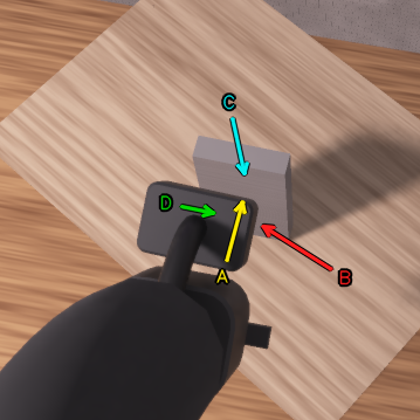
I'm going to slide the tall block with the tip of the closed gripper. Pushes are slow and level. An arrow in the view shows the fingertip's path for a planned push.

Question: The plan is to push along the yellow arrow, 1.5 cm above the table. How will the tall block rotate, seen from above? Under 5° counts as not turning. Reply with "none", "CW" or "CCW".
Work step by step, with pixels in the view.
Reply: The push goes from (226, 260) to (242, 202).
In the view, it goes mostly up.
The center of mass is at (246, 192). Projected to the push's height, it's at (249, 217).
The push's line passes left of the center of mass.
Pushing up, left of the center of mass, turns it clockwise.
Answer: CW
